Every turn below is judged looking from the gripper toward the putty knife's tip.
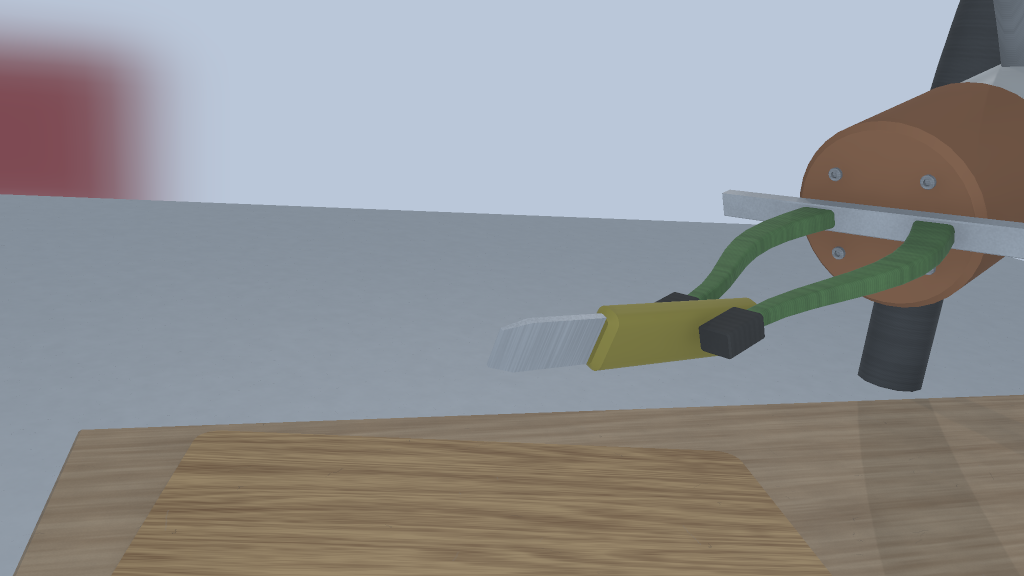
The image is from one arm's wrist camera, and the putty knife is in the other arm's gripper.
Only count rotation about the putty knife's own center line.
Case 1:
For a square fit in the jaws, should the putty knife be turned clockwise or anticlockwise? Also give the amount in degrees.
Clockwise, 22°
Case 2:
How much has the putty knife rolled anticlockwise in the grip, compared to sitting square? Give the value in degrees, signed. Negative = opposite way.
22
